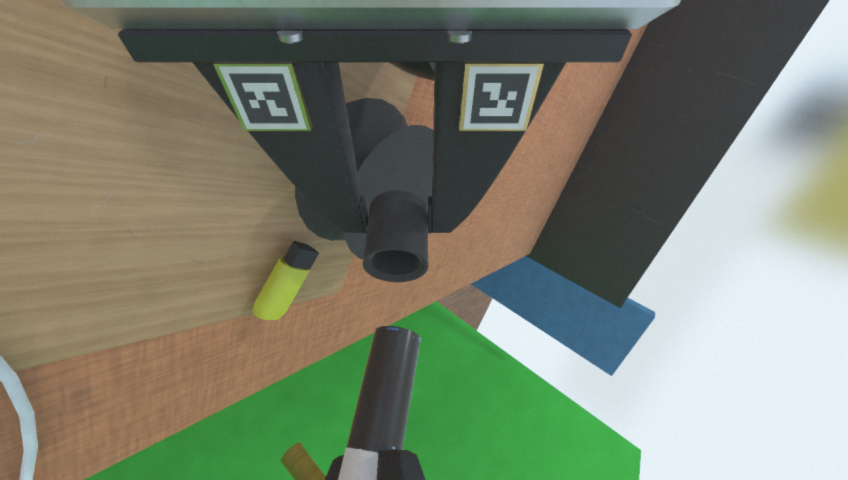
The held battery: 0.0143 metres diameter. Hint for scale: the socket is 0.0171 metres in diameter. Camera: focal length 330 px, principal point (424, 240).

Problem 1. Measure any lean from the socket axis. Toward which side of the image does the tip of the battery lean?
Right

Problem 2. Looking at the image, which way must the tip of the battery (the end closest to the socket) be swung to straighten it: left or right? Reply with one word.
left

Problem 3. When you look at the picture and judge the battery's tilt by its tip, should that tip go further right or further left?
The tip should go further left.

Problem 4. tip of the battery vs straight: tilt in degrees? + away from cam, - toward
-2°

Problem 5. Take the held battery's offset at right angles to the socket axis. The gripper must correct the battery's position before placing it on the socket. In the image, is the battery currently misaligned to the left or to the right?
To the right

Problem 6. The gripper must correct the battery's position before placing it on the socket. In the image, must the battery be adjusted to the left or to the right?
To the left
